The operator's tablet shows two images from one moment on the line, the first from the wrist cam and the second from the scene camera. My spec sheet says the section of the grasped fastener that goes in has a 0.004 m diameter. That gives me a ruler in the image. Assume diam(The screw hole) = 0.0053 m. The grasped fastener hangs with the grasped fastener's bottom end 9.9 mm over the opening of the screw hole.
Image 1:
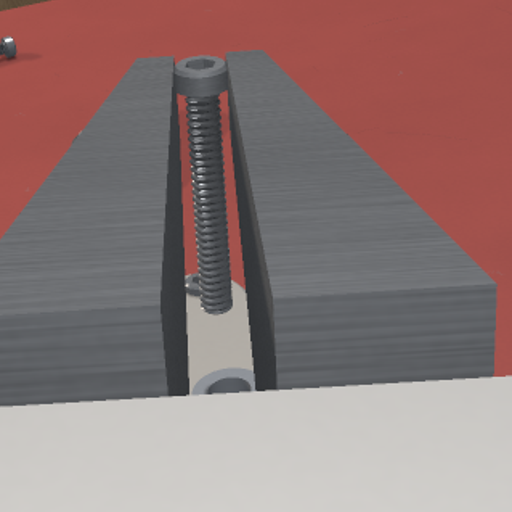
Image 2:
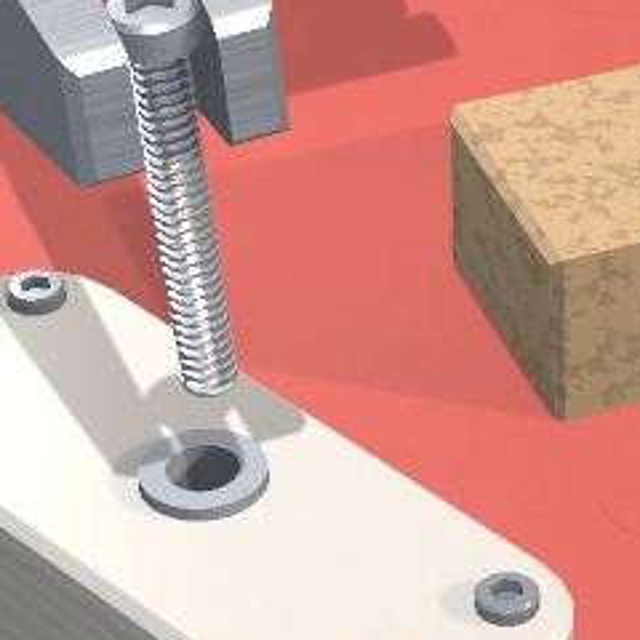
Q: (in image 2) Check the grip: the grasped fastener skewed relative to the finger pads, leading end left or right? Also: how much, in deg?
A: 0.0 deg
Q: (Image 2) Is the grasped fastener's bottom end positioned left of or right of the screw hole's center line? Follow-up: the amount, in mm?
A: Right, 1.0 mm
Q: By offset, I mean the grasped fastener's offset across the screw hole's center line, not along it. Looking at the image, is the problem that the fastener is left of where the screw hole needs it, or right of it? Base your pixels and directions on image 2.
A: It's right of it.
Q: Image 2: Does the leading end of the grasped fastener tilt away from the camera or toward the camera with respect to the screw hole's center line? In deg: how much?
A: Away, 1.3 deg
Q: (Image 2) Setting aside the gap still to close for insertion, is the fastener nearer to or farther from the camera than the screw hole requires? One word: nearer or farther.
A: nearer
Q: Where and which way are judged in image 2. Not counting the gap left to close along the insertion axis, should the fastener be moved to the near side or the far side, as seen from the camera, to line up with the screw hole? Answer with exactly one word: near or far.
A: far
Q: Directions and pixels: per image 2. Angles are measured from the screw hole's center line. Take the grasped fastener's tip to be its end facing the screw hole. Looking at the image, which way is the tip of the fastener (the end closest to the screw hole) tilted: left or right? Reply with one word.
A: right
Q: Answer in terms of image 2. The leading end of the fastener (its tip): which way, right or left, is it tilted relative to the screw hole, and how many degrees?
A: Right, 3.5°
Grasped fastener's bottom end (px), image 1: (216, 306)
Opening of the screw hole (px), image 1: (229, 390)
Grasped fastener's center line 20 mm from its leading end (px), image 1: (206, 154)
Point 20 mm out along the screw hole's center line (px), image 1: (208, 246)
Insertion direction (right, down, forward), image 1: [0.14, 0.91, 0.39]
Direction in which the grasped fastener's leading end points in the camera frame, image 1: [0.08, 0.92, 0.39]
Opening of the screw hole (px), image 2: (203, 468)
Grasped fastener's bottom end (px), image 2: (210, 381)
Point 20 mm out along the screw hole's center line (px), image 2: (183, 237)
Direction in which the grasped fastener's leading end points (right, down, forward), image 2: [0.02, 0.79, 0.61]
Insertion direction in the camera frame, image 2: [-0.04, 0.81, 0.58]
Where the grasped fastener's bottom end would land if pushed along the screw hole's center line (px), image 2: (219, 493)
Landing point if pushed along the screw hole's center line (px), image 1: (226, 375)
